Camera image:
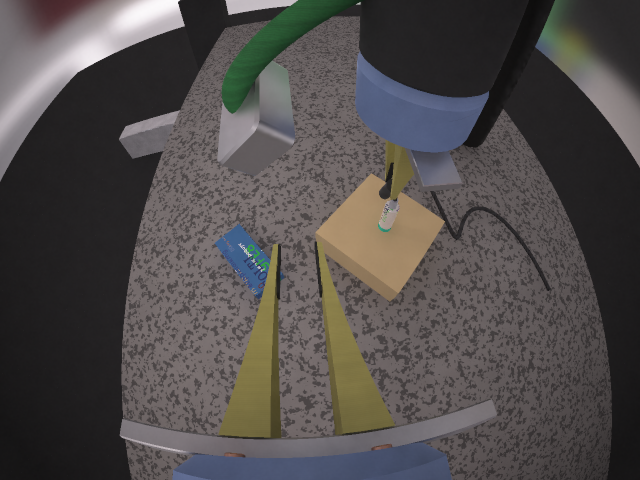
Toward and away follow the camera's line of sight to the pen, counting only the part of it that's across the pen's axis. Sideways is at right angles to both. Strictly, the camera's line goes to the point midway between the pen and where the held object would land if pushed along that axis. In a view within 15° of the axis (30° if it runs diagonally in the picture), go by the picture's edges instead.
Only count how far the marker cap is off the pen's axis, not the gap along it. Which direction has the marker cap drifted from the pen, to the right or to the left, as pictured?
It has drifted to the left.
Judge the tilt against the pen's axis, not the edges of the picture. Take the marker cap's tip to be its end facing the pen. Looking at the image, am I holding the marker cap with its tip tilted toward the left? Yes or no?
Yes
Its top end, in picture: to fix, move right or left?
left
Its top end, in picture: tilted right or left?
right
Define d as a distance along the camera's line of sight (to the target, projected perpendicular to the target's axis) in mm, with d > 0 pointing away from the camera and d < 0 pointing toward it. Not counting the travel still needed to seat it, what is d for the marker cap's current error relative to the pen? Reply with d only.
-6
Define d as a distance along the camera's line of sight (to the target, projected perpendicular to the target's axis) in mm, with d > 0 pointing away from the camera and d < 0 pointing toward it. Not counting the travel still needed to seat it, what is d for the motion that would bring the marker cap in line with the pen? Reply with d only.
6
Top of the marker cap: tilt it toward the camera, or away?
Away
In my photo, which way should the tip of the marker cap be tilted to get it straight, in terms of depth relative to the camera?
Toward the camera
